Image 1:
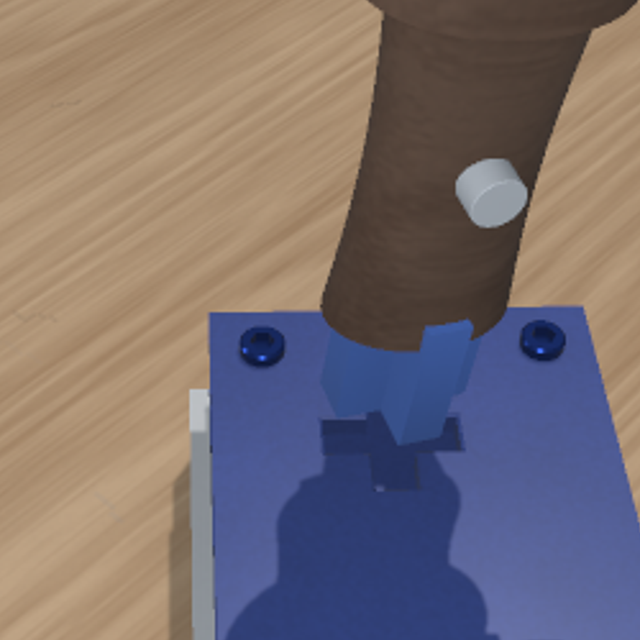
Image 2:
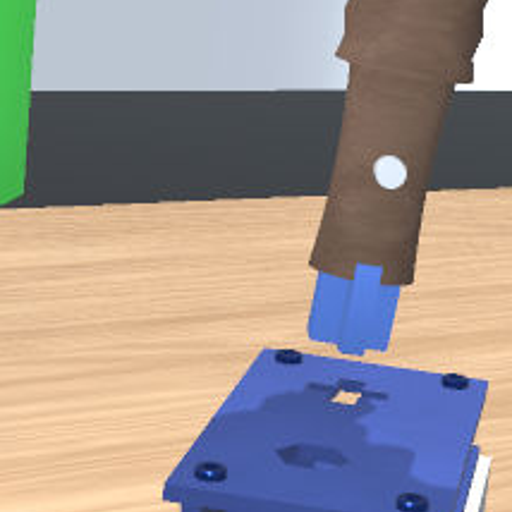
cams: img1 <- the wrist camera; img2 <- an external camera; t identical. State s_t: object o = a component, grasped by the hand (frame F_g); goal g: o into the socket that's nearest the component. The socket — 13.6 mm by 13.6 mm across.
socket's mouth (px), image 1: (391, 433)
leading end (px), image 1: (391, 391)
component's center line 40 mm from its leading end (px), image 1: (481, 50)
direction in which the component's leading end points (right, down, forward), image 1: [-0.13, 0.70, 0.70]
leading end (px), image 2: (346, 342)
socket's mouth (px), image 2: (347, 390)
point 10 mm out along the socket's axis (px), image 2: (353, 333)
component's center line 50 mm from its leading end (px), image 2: (408, 48)
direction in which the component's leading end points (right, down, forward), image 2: [-0.20, 0.94, 0.27]
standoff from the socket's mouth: 8.9 mm
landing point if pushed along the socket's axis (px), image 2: (340, 392)
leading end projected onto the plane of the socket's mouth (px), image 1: (385, 450)
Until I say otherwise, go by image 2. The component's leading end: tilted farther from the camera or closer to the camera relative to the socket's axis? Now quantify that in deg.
farther, 1°
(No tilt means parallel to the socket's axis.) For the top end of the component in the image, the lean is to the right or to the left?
right
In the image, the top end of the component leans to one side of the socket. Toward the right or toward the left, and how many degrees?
Toward the right, 5°
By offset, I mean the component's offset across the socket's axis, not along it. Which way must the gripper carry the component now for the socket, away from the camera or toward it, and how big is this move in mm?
Away from the camera, 1.9 mm.
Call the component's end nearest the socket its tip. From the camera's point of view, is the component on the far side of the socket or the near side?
The near side
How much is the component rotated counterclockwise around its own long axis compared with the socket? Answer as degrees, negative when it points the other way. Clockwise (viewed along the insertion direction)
16
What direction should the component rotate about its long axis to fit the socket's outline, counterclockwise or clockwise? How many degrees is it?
clockwise, 16°
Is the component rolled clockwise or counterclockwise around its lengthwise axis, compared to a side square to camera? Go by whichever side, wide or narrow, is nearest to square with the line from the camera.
counterclockwise
